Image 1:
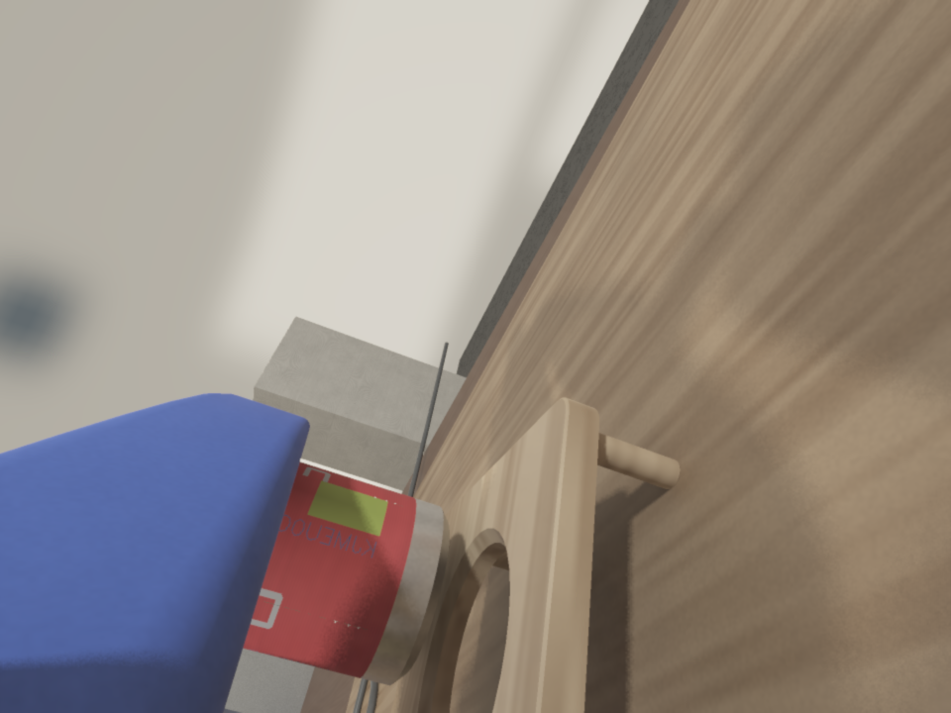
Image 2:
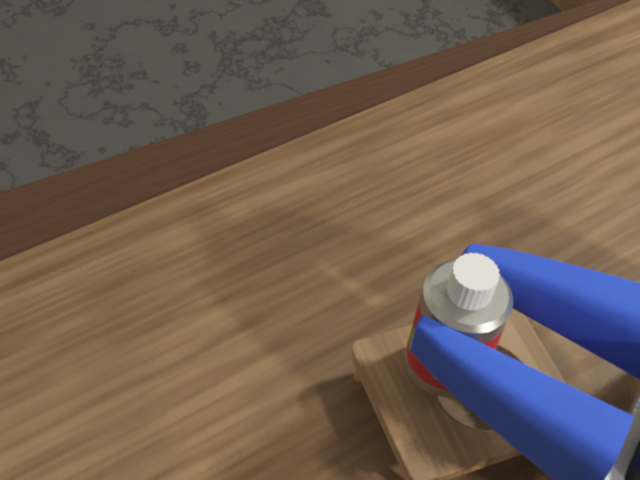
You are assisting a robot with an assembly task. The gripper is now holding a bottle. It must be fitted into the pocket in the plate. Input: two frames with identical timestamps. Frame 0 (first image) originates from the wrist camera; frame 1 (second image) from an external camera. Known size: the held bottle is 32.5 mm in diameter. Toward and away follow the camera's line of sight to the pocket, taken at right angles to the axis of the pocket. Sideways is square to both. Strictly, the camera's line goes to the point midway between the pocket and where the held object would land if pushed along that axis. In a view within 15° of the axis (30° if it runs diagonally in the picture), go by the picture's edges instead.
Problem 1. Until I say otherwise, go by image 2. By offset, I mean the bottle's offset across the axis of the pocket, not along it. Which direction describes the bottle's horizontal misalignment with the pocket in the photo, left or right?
Left
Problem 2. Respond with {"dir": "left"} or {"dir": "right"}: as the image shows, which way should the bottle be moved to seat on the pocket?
{"dir": "right"}
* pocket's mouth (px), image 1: [458, 656]
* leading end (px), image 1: [423, 592]
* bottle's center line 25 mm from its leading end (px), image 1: [297, 555]
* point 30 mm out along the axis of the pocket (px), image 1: [278, 608]
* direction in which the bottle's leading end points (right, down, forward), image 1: [0.93, 0.34, 0.16]
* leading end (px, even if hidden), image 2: [444, 364]
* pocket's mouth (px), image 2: [482, 384]
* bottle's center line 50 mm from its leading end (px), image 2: [469, 291]
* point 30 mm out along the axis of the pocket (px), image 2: [499, 344]
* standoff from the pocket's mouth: 5.5 mm
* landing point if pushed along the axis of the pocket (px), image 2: [441, 371]
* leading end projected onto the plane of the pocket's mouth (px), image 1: [449, 599]
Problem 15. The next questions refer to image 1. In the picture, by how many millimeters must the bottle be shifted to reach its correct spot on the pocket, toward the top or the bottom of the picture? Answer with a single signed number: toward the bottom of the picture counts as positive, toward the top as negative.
+8.4 mm
